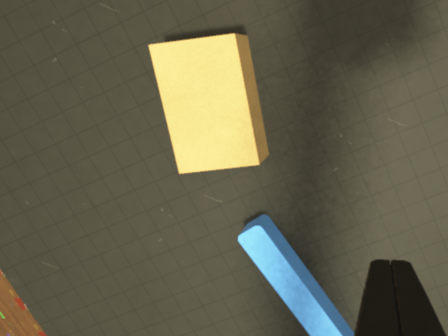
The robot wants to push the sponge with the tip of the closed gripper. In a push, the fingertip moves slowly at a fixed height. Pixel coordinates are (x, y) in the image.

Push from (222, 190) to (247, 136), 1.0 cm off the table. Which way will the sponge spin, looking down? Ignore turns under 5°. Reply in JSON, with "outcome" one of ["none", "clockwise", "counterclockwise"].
{"outcome": "counterclockwise"}

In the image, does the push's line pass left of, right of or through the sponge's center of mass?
Right of it

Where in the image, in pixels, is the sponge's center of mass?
(213, 104)

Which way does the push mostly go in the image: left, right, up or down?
up
